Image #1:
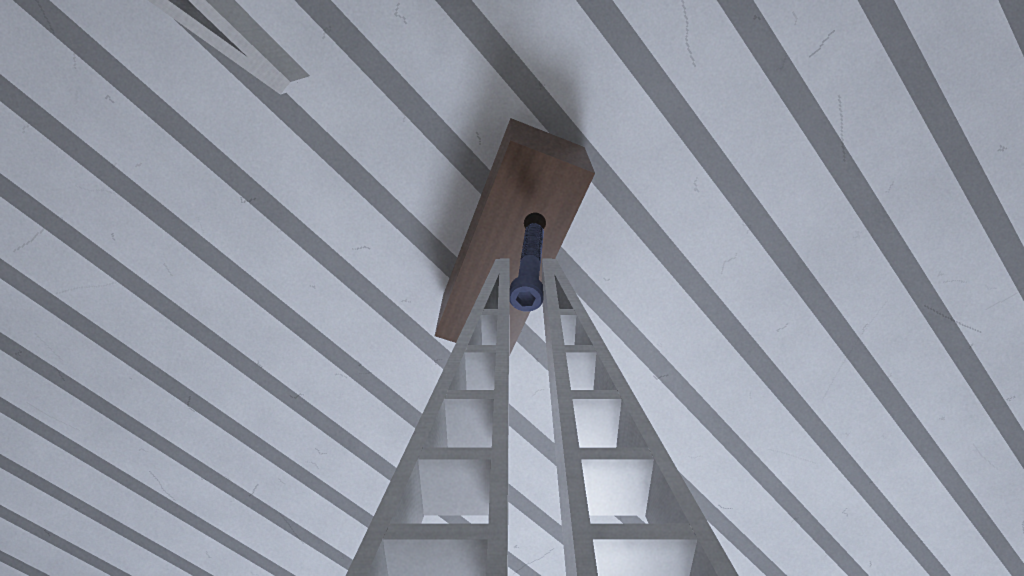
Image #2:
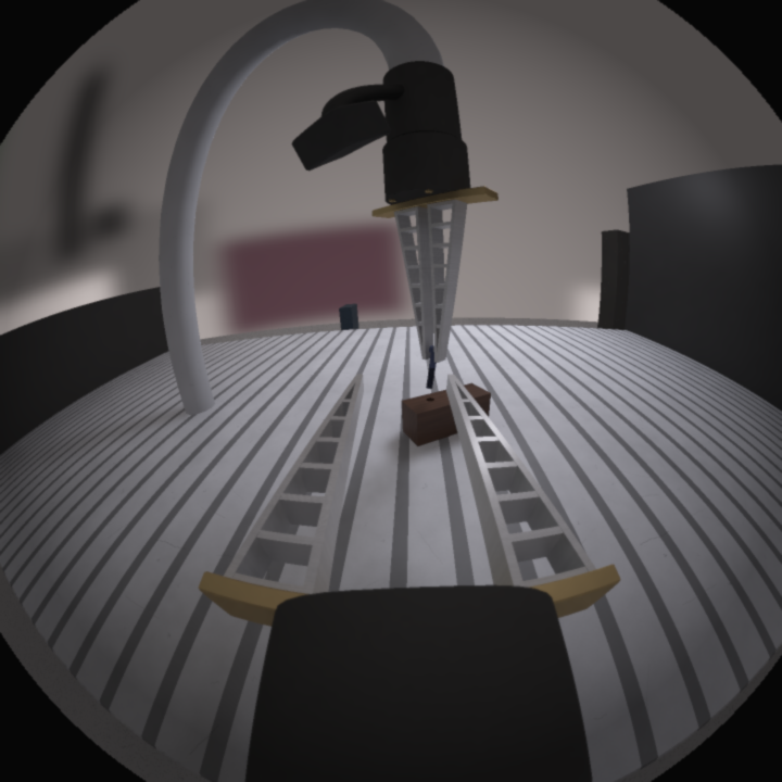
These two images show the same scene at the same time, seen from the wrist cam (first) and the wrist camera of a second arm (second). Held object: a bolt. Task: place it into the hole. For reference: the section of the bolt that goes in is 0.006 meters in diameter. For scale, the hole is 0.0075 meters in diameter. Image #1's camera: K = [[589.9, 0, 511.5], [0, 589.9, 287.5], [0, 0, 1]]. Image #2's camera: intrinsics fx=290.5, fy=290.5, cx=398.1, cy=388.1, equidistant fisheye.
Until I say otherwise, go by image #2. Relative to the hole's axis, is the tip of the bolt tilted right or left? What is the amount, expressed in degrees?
left, 9 degrees

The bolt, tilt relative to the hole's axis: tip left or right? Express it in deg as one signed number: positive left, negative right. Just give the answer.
+9

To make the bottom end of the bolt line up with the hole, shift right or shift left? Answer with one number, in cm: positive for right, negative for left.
+0.1

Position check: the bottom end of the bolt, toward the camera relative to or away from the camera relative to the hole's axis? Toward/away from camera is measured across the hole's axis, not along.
toward

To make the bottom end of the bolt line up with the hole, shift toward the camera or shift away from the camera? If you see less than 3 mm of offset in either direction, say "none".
none

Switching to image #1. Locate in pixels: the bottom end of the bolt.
[534, 231]

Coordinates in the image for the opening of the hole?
[534, 223]

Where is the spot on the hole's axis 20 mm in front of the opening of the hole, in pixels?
[537, 248]

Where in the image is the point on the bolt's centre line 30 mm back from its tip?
[527, 286]

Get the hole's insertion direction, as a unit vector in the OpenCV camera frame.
[0.00, -0.48, 0.88]

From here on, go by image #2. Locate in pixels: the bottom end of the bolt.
[429, 387]

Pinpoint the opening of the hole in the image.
[430, 399]

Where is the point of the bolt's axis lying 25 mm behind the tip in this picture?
[433, 359]

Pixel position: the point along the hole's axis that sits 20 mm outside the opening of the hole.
[430, 378]

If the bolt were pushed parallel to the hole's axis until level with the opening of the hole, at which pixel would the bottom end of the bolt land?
[429, 400]

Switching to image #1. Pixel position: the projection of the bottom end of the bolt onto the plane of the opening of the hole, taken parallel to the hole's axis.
[533, 217]
